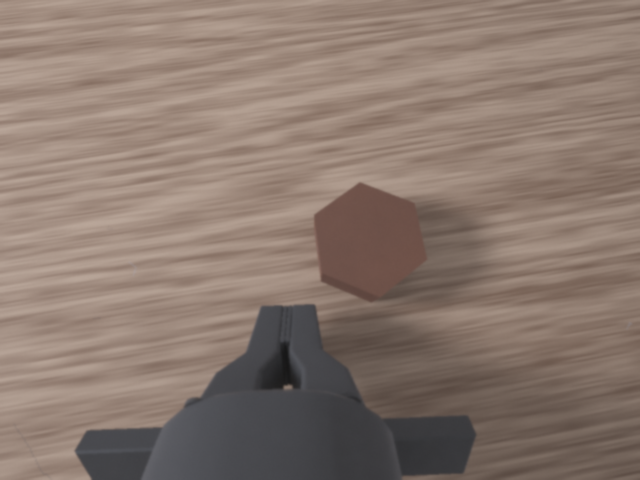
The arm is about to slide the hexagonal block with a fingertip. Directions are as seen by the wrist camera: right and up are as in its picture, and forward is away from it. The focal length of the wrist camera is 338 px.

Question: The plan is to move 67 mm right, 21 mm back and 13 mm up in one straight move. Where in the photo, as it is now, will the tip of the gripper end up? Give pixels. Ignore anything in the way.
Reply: [494, 302]

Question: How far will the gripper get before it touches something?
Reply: All the way
